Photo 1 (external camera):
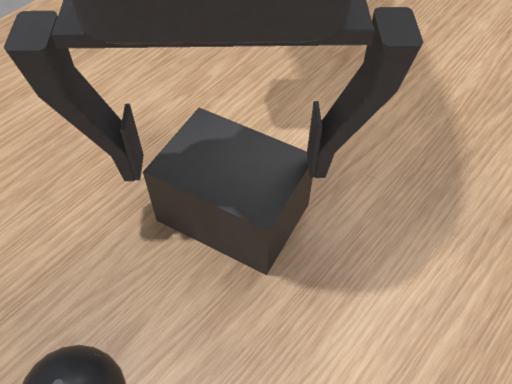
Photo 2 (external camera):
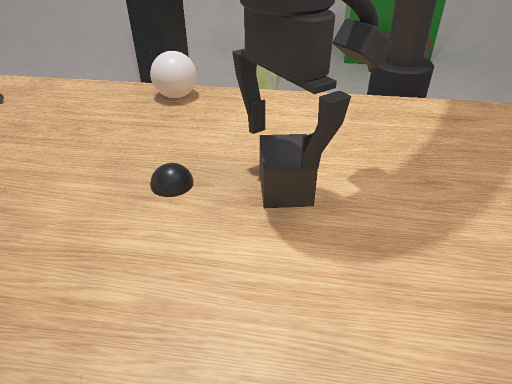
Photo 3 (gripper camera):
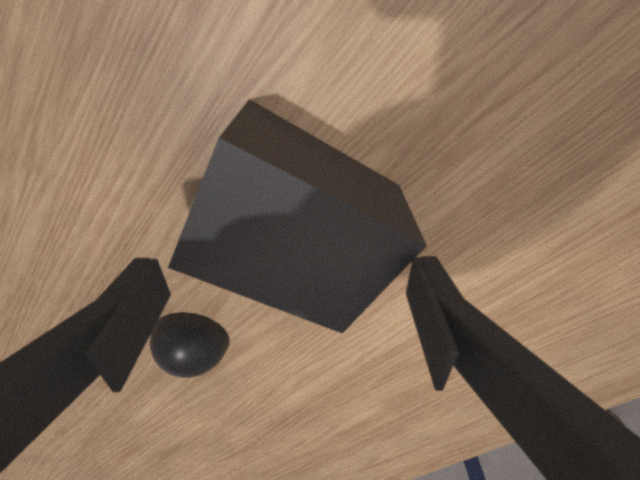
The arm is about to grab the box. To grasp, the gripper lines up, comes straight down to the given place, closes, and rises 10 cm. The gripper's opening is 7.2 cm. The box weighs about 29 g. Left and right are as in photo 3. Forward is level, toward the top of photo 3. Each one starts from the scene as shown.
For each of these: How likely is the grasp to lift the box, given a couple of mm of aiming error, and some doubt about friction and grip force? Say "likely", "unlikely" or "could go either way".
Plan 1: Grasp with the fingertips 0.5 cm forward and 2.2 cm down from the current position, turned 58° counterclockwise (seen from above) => likely
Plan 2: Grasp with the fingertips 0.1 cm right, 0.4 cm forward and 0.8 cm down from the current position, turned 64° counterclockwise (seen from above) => likely
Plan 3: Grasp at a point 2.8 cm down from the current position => unlikely
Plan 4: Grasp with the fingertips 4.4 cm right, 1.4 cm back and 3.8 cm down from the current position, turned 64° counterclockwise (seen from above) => unlikely
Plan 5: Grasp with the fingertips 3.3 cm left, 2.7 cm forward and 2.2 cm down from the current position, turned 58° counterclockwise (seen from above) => unlikely
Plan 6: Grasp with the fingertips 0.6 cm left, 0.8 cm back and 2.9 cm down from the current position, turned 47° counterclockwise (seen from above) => unlikely
